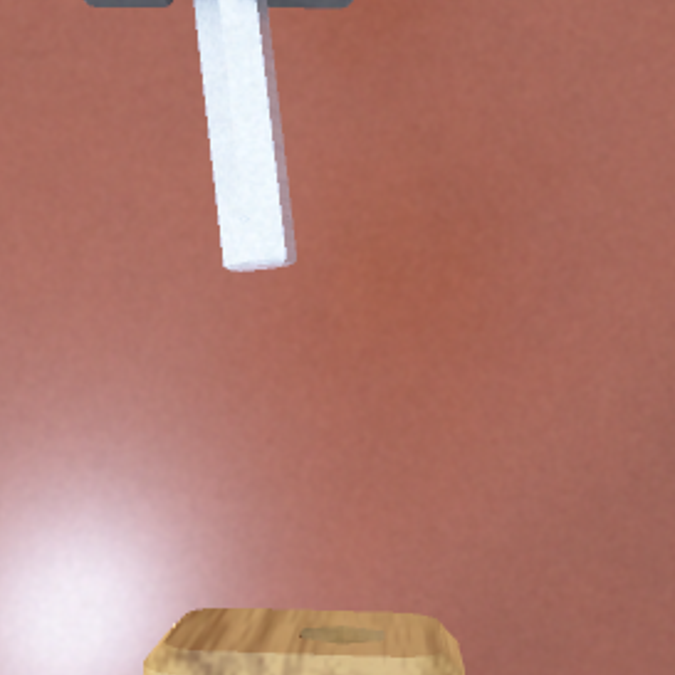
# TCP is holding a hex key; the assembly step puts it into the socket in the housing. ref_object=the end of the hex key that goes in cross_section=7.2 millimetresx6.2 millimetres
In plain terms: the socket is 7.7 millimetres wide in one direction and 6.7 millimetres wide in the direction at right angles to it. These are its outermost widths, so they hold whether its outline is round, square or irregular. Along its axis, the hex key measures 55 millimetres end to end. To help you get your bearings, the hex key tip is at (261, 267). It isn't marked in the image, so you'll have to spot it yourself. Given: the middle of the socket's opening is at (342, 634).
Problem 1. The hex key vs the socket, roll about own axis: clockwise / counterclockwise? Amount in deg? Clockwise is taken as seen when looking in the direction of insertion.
Clockwise, 13 degrees
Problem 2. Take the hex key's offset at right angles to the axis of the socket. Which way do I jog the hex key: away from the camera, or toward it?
toward
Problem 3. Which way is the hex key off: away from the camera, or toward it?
away
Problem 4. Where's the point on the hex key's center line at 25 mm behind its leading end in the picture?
(231, 10)
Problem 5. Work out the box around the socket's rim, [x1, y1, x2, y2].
[299, 626, 385, 643]
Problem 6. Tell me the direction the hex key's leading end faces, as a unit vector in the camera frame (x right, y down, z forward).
[0.12, 0.99, -0.06]
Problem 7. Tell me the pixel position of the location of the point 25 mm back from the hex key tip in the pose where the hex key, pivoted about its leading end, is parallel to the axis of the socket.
(266, 7)
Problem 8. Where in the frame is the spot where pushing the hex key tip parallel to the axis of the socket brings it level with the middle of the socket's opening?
(254, 587)
